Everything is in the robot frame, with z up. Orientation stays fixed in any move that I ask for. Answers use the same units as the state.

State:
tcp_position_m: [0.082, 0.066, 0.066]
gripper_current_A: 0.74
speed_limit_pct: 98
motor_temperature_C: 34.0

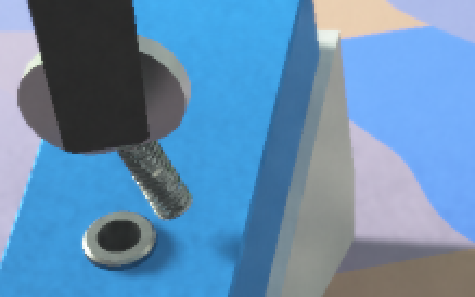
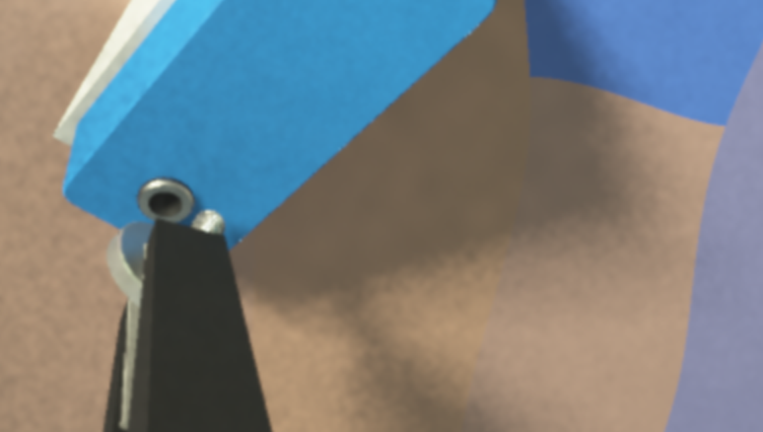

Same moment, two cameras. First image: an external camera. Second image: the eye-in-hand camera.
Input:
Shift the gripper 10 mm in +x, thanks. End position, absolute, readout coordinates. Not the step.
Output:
[0.092, 0.066, 0.066]

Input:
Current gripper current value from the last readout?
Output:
0.74 A
